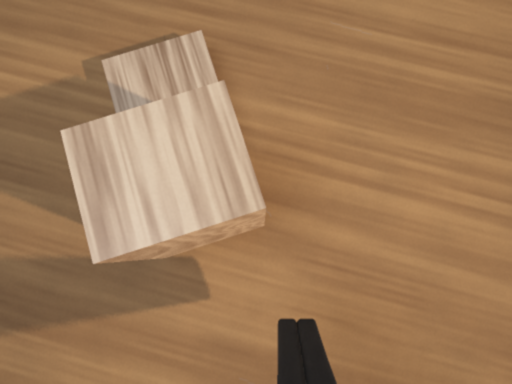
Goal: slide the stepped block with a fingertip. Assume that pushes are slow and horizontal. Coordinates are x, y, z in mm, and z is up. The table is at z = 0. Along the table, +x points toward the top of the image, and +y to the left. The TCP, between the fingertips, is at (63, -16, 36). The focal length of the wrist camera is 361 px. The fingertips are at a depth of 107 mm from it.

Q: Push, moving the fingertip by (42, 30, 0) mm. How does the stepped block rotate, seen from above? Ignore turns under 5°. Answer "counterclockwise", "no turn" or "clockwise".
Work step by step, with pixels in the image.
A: The push goes from (295, 336) to (199, 194).
In the image, it goes mostly up.
The center of mass is at (183, 166). Projected to the push's height, it's at (176, 159).
The push's line passes through the center of mass.
Pushing up, through the center of mass, slides it with almost no turn.
Answer: no turn

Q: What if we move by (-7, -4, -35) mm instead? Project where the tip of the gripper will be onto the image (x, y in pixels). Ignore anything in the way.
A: (299, 335)
